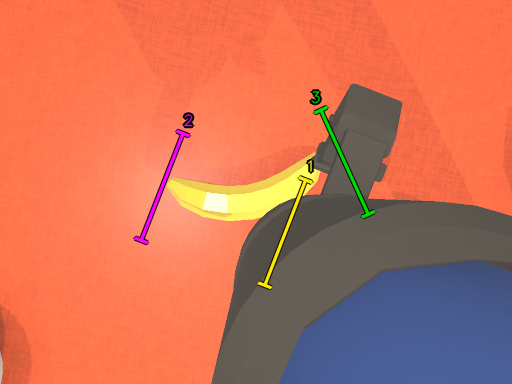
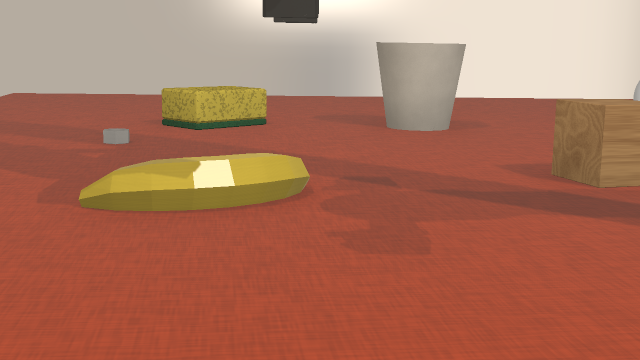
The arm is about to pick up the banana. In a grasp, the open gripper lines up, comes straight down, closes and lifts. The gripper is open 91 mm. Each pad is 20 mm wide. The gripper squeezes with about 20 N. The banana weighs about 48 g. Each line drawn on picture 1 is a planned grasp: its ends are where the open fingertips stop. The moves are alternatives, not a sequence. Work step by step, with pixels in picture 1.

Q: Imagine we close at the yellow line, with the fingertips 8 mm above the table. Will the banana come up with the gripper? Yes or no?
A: Open fingertips: (264, 285) and (305, 179)
Way in: a finger hits the banana at (295, 173).
Answer: No

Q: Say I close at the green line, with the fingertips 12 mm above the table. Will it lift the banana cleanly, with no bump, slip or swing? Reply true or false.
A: Open fingertips: (320, 110) and (368, 214)
Way in: clear.
Between the pads: nothing. They close 8 mm to the side of it.
Answer: false
